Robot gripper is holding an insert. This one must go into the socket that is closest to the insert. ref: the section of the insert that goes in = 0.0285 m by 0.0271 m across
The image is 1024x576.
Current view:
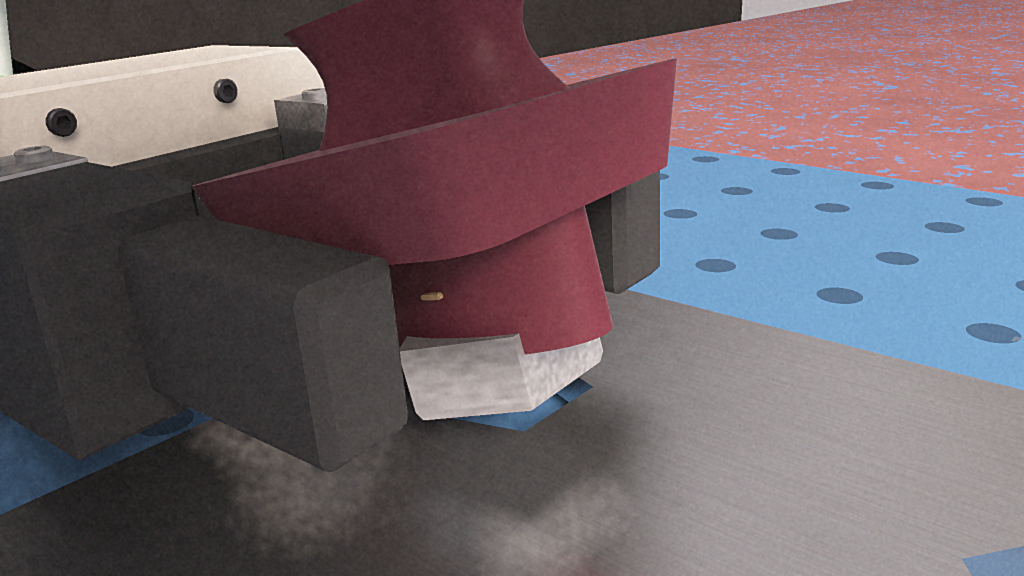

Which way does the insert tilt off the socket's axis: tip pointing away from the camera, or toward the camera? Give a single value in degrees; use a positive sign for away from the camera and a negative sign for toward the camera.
-8

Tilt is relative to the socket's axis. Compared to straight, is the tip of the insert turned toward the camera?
Yes

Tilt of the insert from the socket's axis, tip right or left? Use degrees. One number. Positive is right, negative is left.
+12

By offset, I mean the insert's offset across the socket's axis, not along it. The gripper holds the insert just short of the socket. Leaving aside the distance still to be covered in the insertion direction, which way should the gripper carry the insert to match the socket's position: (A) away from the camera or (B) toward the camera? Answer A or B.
A

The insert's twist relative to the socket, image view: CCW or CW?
CCW

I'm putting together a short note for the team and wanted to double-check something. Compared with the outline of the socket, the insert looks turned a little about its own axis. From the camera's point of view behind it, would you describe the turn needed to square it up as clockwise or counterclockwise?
Clockwise

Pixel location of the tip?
(506, 382)

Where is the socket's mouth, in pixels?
(502, 386)

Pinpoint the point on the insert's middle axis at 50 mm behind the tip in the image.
(414, 43)

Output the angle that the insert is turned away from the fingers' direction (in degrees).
77°

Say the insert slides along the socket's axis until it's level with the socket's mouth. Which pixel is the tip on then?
(508, 426)

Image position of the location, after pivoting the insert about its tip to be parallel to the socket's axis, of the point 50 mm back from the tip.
(491, 32)

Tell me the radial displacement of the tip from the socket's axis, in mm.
13.2 mm

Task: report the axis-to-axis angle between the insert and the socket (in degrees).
15°
